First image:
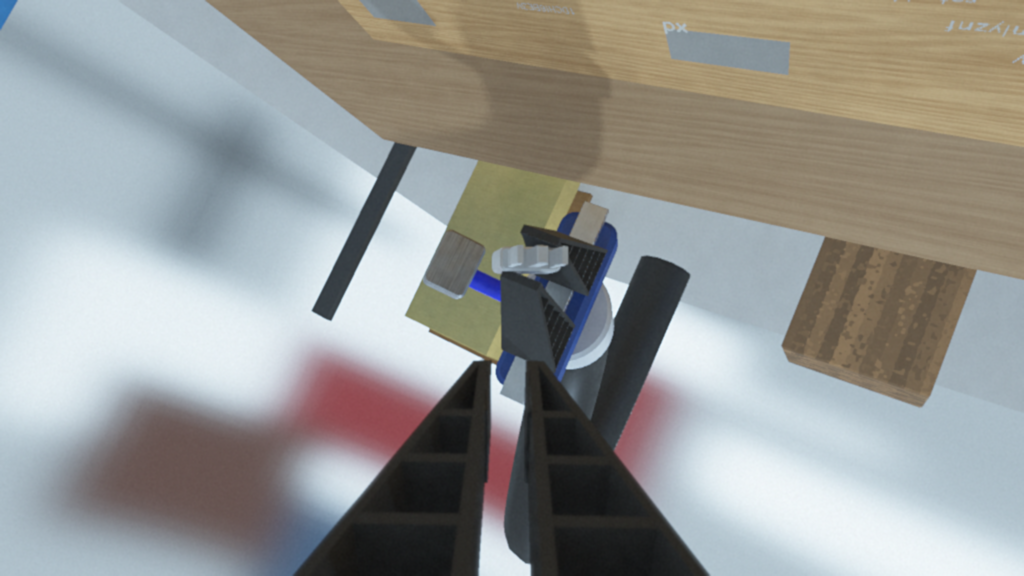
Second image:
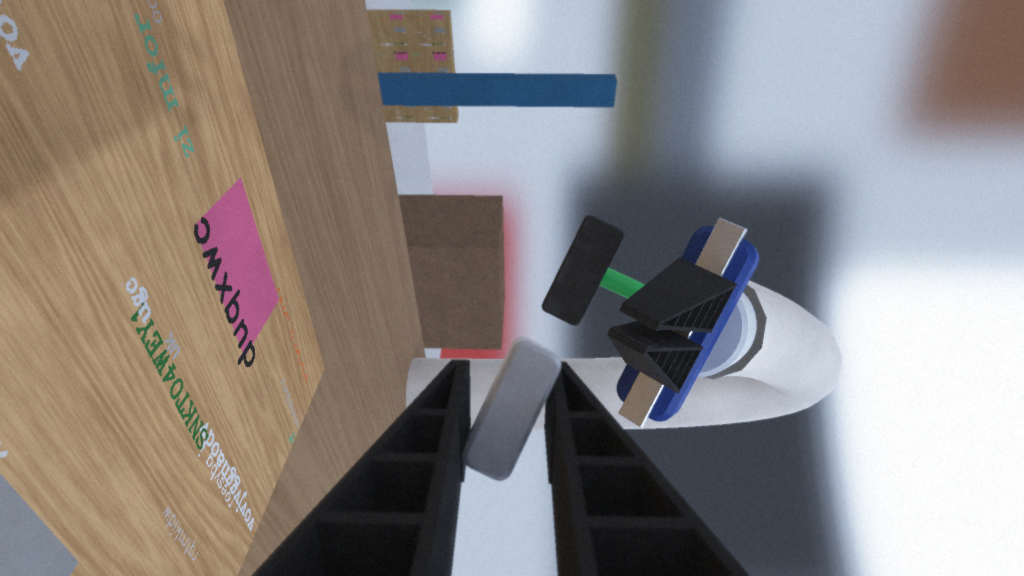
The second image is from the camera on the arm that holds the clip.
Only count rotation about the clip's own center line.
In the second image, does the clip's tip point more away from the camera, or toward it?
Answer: Away
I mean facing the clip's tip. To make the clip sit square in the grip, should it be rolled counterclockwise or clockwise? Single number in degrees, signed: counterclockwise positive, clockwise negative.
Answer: -24.5
